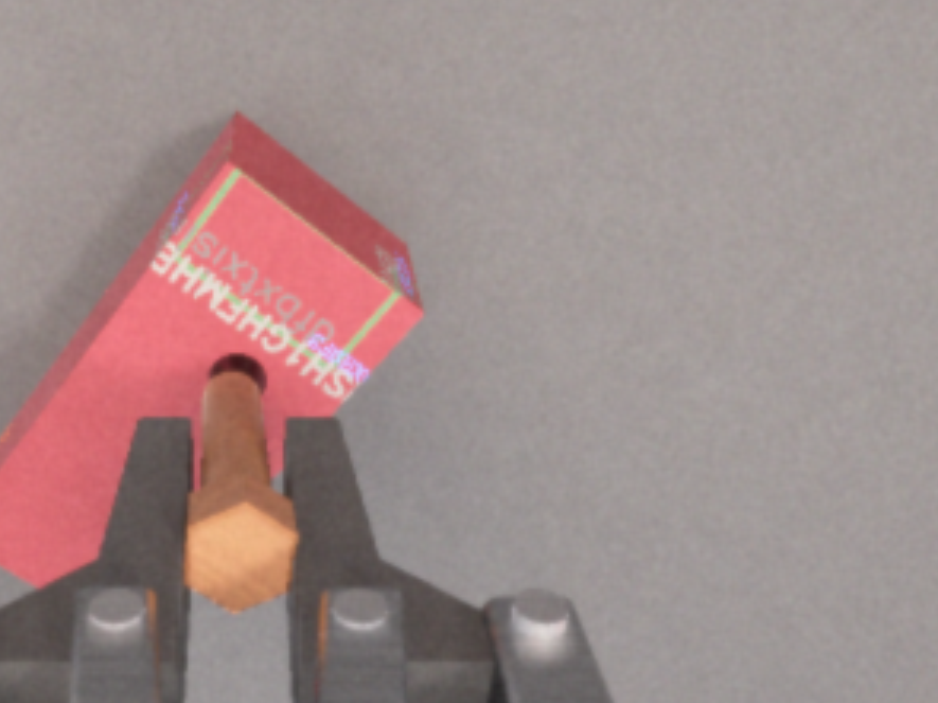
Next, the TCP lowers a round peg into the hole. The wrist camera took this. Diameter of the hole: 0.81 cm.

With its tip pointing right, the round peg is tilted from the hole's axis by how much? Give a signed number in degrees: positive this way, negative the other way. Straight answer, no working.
-3
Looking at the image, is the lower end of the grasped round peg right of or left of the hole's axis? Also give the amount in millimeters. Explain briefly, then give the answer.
Tip at [231, 398], hole at [237, 380]
Gap along the axis ≈ 2.9 mm
Pushed straight in, it lands at [232, 388]
Its miss has a component of 3.9 px left
Scale that way ≈ 7.38 px/mm
Offset = 3.9 / 7.38 = 0.5 mm
Answer: 0.5 mm left
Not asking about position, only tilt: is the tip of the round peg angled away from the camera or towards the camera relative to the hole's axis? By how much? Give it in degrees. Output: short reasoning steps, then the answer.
If it were straight, the round peg would be seen about 27° from end-on
It's seen about 18° from end-on
Its back end leans 27 - 18 = 9° towards the camera, so its tip points away from the camera
Answer: 9° away
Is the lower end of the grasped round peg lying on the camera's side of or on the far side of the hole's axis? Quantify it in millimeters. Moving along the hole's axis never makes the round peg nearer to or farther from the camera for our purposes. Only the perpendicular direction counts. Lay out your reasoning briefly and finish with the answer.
Tip at [231, 398], hole at [237, 380]
Gap along the axis ≈ 2.9 mm
Pushed straight in, it lands at [232, 388]
Its miss has a component of 8.4 px away from the camera
Scale that way ≈ 6.65 px/mm
Offset = 8.4 / 6.65 = 1.3 mm
Answer: 1.3 mm to the far side
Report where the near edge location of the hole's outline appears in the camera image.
[240, 353]
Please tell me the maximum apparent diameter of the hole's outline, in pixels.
60
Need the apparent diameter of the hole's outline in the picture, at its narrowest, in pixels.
54
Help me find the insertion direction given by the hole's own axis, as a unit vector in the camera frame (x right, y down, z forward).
[0.04, -0.55, 0.84]
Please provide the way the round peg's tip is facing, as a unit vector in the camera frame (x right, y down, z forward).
[-0.02, -0.41, 0.91]
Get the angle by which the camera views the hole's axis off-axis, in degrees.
26
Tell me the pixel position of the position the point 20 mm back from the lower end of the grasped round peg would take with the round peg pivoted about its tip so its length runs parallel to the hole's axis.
[223, 475]
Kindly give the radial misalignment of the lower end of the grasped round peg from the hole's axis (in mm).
1.4
